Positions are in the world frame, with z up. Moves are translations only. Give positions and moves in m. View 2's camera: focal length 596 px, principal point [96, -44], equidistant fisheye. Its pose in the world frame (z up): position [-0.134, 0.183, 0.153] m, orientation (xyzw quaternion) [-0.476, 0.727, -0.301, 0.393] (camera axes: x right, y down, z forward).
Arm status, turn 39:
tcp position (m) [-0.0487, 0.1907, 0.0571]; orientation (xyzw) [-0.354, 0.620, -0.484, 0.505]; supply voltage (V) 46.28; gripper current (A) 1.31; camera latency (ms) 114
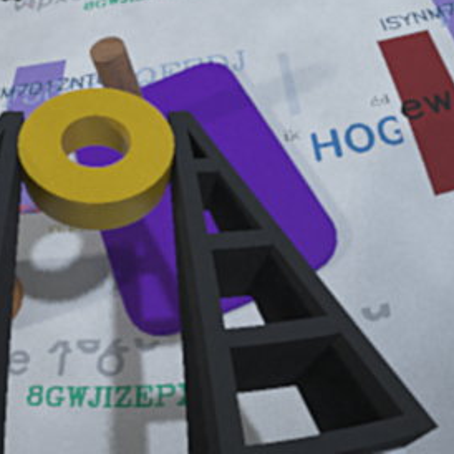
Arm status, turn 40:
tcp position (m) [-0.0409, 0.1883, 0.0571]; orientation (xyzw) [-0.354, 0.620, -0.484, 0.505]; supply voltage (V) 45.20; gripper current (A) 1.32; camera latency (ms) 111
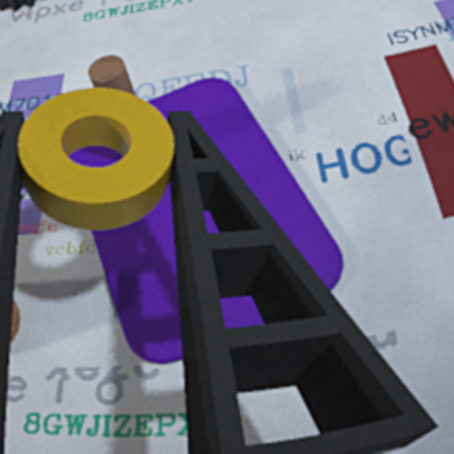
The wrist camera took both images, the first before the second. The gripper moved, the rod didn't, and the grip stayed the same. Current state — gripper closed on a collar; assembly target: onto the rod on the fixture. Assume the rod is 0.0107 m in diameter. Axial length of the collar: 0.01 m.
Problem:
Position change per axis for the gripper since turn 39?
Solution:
[0.0078, -0.0024, 0.0000]
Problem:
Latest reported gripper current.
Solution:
1.32 A
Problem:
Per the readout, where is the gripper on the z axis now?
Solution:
0.0571 m
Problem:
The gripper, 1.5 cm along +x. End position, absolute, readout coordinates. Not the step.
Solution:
[-0.0259, 0.1883, 0.0571]
